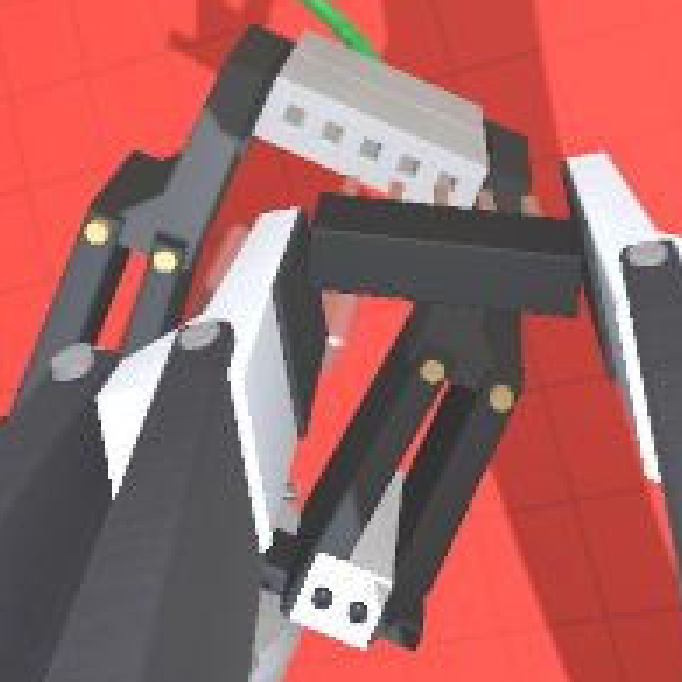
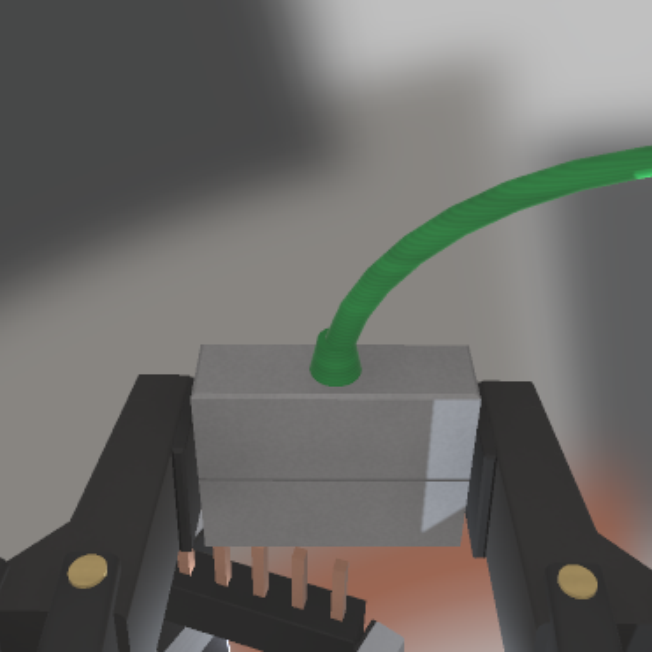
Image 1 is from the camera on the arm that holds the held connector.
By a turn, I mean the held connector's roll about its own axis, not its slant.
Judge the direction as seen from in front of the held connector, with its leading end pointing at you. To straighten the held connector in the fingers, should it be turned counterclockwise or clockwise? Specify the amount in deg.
clockwise, 17 degrees
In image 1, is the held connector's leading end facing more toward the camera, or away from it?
away
